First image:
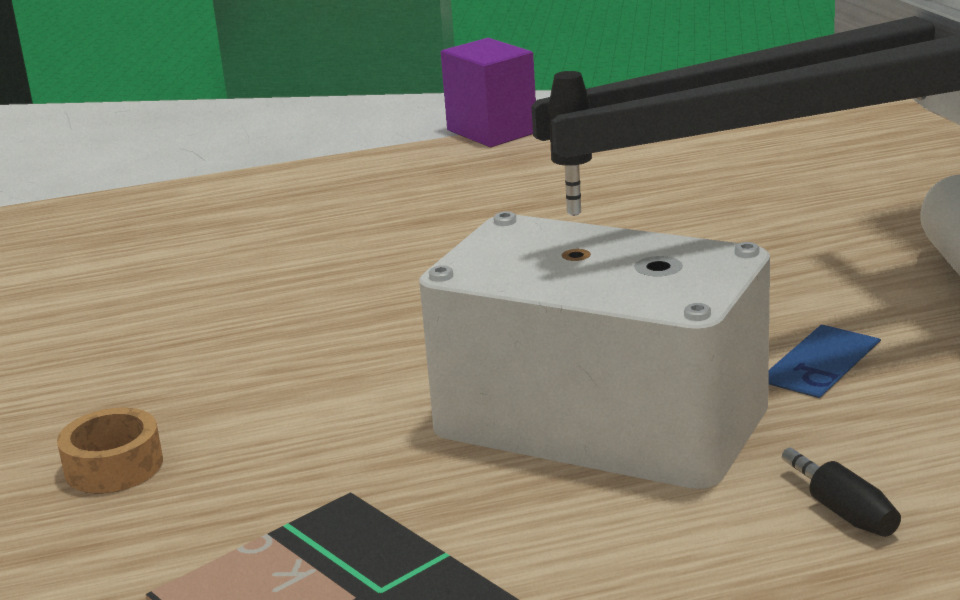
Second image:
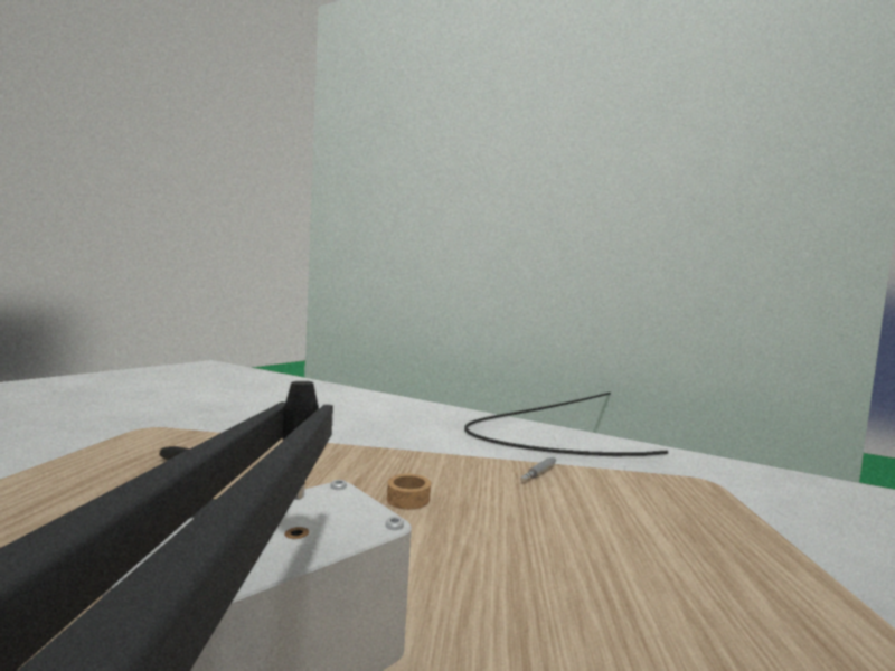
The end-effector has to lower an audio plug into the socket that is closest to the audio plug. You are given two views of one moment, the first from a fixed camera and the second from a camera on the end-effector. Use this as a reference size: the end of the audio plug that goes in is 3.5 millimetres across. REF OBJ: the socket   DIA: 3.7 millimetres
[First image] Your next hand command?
It's lined up and straight, so push it straight in.

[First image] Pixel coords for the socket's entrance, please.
(576, 254)

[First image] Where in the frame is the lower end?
(574, 213)

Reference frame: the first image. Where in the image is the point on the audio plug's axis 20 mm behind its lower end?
(570, 133)

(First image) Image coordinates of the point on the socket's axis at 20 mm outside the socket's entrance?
(572, 177)

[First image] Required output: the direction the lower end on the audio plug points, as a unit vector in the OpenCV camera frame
[0.07, 0.90, 0.43]

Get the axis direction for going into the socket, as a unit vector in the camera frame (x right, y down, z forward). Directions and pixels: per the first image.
[0.07, 0.90, 0.43]

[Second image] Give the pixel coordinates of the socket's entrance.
(297, 532)

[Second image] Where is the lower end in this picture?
(298, 497)

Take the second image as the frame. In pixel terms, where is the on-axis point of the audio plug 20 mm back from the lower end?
(300, 431)

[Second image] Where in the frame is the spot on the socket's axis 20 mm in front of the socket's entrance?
(299, 467)

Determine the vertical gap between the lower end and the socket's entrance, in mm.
10.7

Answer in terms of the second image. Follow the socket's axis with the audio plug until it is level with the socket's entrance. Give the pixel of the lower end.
(297, 532)

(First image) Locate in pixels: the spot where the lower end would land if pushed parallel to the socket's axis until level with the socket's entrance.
(576, 254)
